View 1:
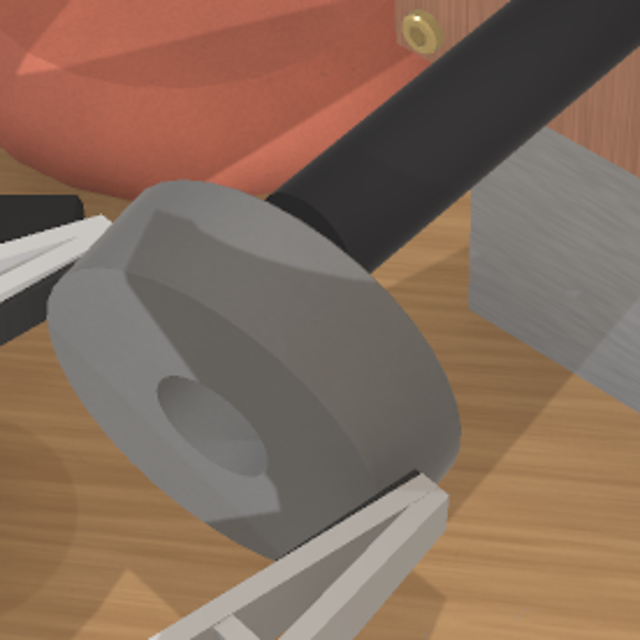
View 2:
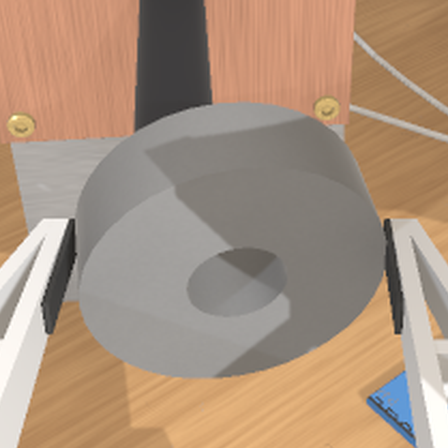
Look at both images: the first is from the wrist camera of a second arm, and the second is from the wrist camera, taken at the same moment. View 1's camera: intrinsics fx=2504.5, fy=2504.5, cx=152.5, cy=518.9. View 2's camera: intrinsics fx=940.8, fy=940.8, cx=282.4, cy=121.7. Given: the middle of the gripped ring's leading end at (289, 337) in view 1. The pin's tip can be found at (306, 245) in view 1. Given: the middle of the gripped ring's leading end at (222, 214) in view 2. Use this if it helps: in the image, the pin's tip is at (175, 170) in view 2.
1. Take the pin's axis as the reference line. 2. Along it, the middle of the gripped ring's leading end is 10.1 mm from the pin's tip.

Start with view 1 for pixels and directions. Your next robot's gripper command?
Swing the gripped ring's back end 8° up in the image, pivoting on its leading end. Shift the gripped ring 6.2 mm up in the image and 2.9 mm away from the camera. Then push it straight on.
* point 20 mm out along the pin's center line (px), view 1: (175, 354)
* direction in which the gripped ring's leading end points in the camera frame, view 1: [0.61, -0.70, 0.37]
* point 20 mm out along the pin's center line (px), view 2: (176, 258)
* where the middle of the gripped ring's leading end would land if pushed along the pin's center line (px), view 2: (218, 172)
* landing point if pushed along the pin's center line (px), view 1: (354, 282)
